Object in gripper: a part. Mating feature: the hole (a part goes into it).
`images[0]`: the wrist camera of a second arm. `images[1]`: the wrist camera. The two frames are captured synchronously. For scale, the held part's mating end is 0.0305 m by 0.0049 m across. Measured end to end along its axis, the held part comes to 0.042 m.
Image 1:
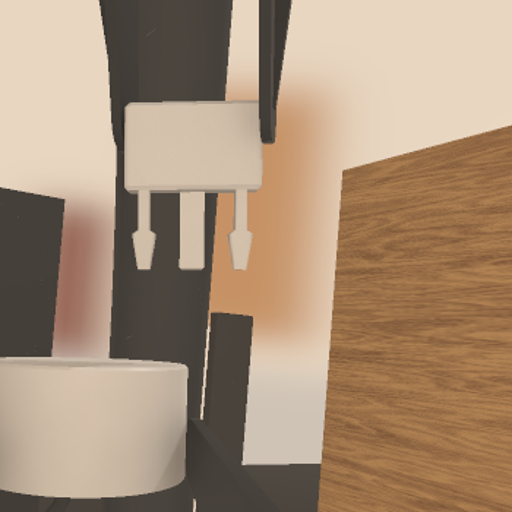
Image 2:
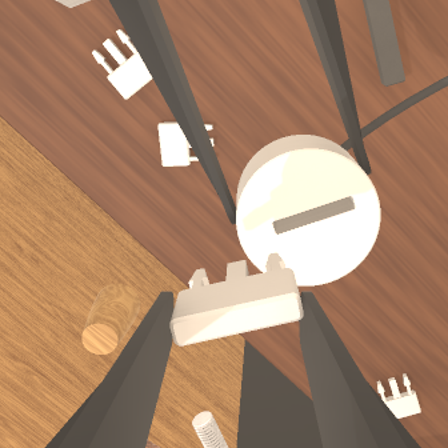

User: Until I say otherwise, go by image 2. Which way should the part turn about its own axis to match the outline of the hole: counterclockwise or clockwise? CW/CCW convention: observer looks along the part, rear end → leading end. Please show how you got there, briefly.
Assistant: Across its leading end, its midline runs from (197, 276) to (279, 259)
Matched to the hole, that would run from (198, 281) to (277, 254)
So it's rolled about 7° clockwise
Final answer: Counterclockwise

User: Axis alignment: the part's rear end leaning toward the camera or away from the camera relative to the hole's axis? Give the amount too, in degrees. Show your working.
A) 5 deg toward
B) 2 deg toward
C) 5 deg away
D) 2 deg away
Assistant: If it were straight, the part would be seen about 24° from end-on
It's seen about 19° from end-on
Its rear end leans 24 - 19 = 5° toward the camera, so its leading end points away from the camera
Final answer: A

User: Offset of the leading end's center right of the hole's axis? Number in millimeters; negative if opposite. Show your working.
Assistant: Leading end at (238, 268), hole at (314, 215)
Gap along the axis ≈ 24.5 mm
Pushed straight in, it lands at (238, 241)
Its miss has a component of 78.7 px left
Scale that way ≈ 2.72 px/mm
Offset = 78.7 / 2.72 = 28.9 mm
Final answer: -28.9

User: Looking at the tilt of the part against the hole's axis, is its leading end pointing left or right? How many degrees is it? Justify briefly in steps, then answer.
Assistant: Leading end at (238, 268)
30 mm back along its center line: (237, 303)
If it were straight, that would be at (237, 311)
The difference has a component of 1.4 px right
At about 3.6 px/mm, that's 1.4 / 3.6 = 0.4 mm
Its rear end leans asin(0.4 / 30) = 1° that way, so its leading end points left
Final answer: Left, 1 deg

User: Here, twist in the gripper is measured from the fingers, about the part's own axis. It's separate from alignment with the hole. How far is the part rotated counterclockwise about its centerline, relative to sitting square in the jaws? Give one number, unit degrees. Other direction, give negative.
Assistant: 13

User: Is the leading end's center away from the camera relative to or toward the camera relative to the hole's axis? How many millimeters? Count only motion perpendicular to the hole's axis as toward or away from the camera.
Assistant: Away, 5.1 mm
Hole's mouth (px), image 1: (74, 361)
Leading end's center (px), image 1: (191, 269)
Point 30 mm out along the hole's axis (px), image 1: (77, 244)
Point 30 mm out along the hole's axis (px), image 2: (325, 245)
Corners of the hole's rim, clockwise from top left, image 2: (271, 222), (352, 195), (356, 208), (276, 235)
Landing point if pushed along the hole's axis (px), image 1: (188, 364)
